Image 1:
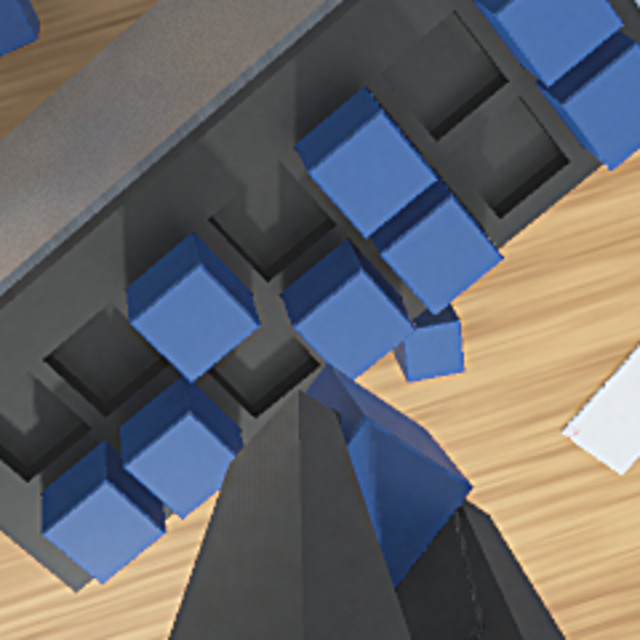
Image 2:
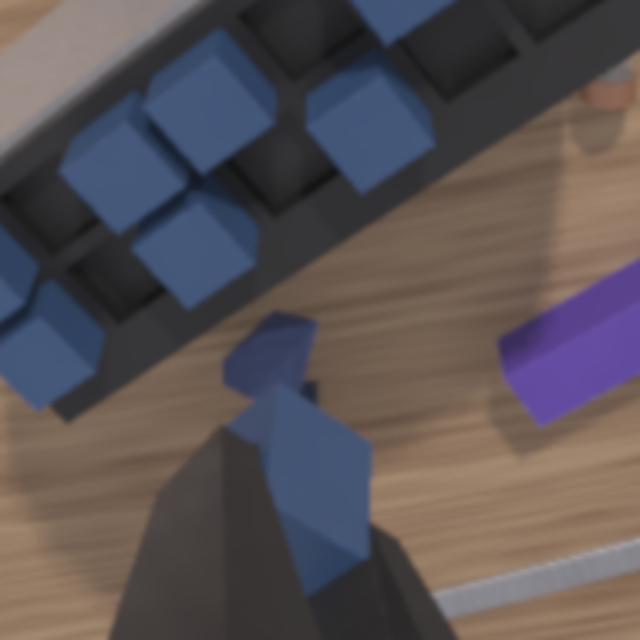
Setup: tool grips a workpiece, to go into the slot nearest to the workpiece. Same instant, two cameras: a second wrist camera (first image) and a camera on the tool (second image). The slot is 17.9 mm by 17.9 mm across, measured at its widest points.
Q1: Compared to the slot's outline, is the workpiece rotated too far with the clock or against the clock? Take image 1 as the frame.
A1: against

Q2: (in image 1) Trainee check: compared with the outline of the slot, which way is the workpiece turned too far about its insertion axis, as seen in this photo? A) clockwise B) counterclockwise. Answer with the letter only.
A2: B

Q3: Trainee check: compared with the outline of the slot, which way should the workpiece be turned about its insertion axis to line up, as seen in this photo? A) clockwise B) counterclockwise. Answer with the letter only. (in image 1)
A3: A

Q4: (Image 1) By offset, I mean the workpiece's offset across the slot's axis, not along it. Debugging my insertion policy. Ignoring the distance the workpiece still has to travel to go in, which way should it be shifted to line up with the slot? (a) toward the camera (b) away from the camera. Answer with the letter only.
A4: b

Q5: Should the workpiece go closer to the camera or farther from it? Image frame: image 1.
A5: Farther

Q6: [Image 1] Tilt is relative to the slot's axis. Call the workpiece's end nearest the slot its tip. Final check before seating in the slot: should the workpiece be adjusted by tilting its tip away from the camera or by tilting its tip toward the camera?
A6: It should be adjusted by tilting its tip 7° toward the camera.

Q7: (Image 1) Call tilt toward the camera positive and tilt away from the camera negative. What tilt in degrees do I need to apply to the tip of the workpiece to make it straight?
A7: +7°

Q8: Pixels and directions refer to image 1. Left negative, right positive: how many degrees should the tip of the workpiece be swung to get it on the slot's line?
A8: 5°

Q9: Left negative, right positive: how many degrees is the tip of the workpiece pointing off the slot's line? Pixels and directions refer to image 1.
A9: -5°

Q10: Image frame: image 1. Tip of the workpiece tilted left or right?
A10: Left

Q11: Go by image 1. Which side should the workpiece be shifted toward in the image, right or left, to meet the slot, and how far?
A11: Right, 2 mm
